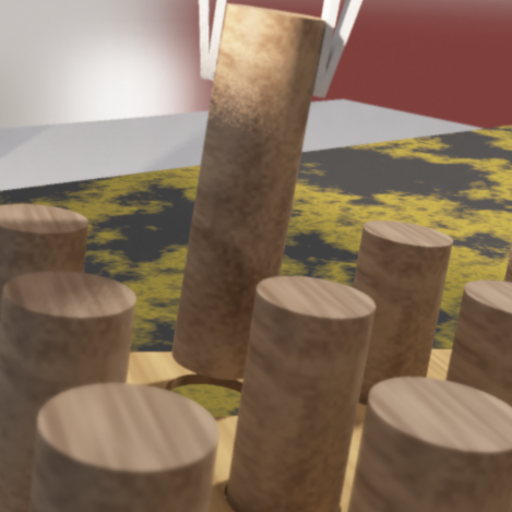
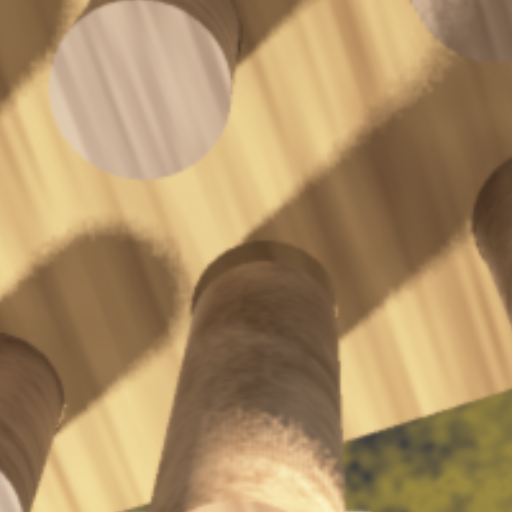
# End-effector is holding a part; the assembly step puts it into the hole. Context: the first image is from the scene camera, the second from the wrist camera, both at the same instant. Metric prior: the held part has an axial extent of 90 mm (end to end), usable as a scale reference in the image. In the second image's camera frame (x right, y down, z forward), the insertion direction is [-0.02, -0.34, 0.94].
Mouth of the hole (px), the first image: (212, 394)
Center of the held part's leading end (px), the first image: (217, 358)
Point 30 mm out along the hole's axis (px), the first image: (227, 287)
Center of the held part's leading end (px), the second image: (264, 332)
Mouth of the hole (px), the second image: (265, 311)
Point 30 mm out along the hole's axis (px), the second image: (264, 376)
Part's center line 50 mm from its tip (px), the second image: (253, 454)
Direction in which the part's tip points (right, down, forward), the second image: [0.00, -0.33, 0.94]
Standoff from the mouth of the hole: 10 mm
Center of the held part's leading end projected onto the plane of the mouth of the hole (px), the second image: (265, 311)
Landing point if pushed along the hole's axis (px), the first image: (212, 394)
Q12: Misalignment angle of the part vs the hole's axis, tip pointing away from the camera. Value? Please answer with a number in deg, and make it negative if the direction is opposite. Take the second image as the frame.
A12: 1
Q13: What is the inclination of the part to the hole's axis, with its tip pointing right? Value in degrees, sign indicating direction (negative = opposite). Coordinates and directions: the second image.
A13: 1
